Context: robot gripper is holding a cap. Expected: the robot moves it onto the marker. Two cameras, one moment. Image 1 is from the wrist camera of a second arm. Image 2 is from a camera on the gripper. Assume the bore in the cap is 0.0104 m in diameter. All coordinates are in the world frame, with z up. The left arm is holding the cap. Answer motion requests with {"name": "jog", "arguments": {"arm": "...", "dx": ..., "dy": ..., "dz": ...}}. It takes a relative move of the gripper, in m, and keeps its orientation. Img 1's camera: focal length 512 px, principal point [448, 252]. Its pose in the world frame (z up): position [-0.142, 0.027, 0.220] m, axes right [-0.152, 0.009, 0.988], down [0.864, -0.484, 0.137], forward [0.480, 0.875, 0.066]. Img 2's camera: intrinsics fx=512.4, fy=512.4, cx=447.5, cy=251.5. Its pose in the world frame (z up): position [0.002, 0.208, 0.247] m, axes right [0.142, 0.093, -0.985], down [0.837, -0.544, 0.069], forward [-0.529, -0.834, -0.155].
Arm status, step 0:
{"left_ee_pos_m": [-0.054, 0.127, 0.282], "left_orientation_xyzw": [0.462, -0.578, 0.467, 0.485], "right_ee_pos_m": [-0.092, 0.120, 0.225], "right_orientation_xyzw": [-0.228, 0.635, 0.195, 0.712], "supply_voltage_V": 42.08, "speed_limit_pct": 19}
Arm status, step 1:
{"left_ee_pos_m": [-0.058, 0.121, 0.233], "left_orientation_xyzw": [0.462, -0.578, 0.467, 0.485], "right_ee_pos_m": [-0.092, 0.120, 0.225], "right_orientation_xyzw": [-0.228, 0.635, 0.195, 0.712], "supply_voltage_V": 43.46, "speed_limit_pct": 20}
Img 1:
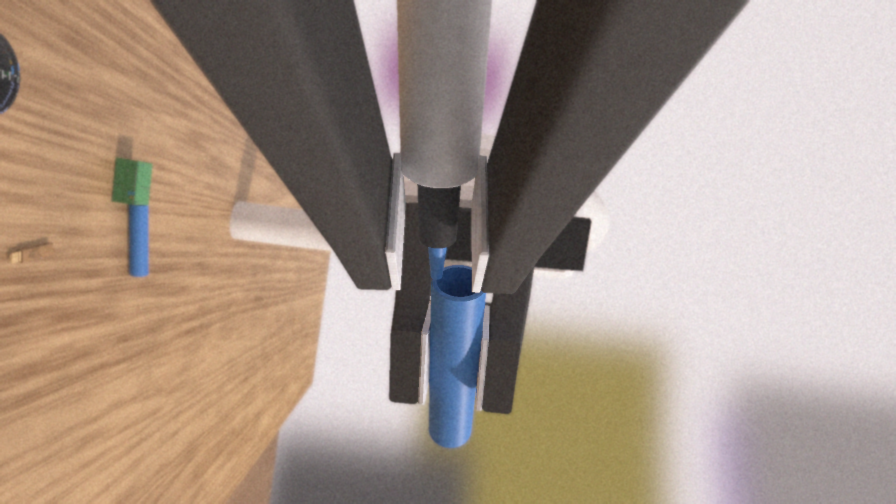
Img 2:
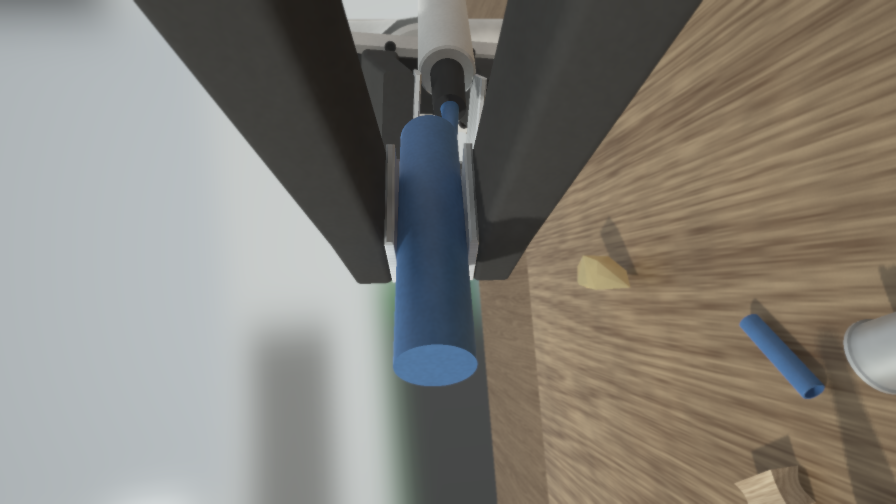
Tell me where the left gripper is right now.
[-0.058, 0.121, 0.233]

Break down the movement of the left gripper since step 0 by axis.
[-0.004, -0.006, -0.049]

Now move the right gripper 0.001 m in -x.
{"name": "jog", "arguments": {"arm": "right", "dx": -0.001, "dy": 0.000, "dz": 0.000}}

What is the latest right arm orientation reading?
[-0.228, 0.635, 0.195, 0.712]

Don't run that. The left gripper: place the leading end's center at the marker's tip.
{"name": "jog", "arguments": {"arm": "left", "dx": -0.001, "dy": 0.000, "dz": -0.005}}
